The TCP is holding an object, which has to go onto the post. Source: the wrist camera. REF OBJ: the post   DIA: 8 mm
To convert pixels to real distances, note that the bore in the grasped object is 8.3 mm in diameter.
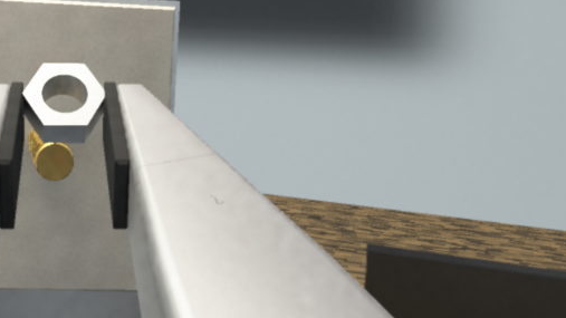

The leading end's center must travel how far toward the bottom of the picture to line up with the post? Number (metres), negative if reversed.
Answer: +0.0104

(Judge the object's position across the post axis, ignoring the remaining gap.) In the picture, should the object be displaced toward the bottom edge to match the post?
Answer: Yes

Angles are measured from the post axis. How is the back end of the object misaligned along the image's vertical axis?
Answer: Tilted up

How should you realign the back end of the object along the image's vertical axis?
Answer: Tilt it down
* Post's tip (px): (54, 161)
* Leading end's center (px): (62, 113)
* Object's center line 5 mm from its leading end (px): (64, 98)
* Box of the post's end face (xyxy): [35, 142, 73, 181]

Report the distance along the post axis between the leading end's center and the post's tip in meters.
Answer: Hard to tell from nearly end-on: roughly 0.0040 to 0.0180 m. A side view would settle it.
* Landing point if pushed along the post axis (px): (58, 109)
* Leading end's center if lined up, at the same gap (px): (58, 169)
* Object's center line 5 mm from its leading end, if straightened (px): (65, 116)
